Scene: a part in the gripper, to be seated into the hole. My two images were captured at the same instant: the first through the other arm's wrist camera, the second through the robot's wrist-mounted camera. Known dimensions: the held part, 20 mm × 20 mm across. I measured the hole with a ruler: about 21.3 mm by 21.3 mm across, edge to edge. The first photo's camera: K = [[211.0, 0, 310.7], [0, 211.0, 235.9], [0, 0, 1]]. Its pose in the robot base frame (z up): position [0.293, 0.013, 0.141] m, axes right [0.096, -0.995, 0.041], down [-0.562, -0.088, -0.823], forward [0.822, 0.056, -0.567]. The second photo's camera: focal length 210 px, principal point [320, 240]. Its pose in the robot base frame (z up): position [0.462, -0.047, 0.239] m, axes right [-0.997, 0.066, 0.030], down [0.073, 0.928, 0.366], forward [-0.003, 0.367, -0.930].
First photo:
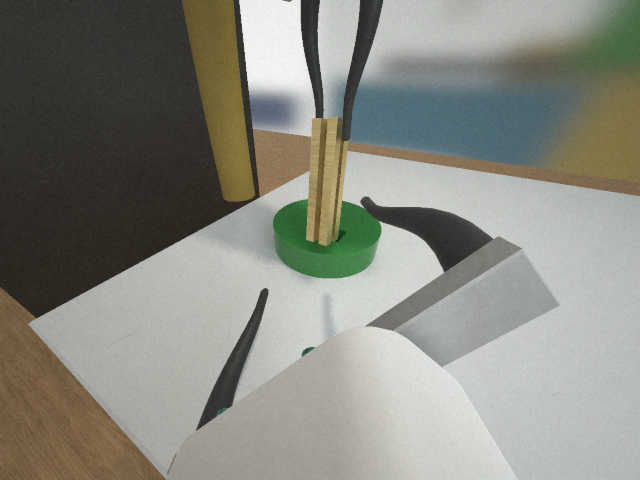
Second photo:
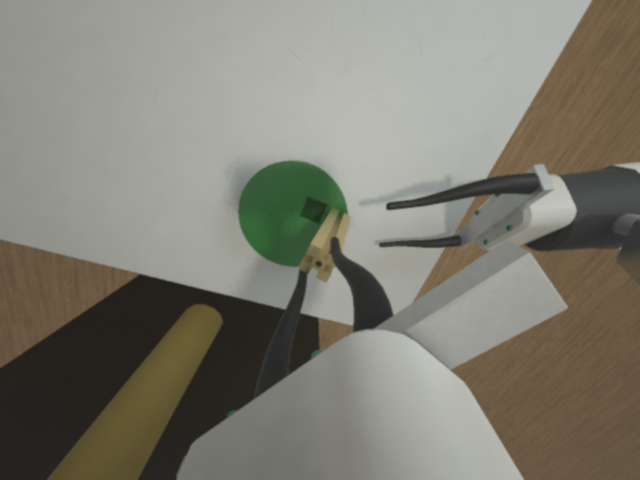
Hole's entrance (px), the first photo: [332, 231]
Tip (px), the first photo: [322, 239]
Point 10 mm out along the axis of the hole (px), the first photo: [333, 223]
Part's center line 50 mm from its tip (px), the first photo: [326, 179]
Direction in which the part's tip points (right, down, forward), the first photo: [-0.06, 0.93, 0.36]
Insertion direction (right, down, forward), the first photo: [-0.04, 0.82, 0.57]
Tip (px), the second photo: [337, 220]
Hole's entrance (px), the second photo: [313, 211]
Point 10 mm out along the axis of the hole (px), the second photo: [313, 213]
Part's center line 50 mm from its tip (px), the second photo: [329, 238]
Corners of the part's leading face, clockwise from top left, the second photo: [333, 207], [351, 216], [341, 233], [324, 224]
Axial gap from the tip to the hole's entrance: 7 mm
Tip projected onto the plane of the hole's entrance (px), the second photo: [336, 218]
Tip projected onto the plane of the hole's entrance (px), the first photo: [321, 245]
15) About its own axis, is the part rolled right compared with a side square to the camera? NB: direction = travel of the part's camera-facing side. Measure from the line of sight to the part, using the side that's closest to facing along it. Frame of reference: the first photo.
No
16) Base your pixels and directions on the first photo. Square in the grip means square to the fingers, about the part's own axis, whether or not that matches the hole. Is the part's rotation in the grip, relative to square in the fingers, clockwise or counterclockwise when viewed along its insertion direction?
Counterclockwise
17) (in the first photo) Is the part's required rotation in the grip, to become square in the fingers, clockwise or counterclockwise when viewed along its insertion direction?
Clockwise
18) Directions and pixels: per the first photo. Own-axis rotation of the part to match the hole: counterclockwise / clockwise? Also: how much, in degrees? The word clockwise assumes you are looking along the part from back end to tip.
Counterclockwise, 2°
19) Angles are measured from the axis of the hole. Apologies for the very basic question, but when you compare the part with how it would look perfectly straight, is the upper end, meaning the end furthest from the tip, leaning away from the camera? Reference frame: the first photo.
Yes
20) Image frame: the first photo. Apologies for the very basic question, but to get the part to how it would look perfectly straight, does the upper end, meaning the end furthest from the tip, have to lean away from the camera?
No
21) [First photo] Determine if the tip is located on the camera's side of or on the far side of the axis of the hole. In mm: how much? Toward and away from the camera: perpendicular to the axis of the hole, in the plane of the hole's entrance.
Camera's side, 24 mm
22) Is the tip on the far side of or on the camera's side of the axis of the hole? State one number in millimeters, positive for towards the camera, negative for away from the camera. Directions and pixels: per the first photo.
24
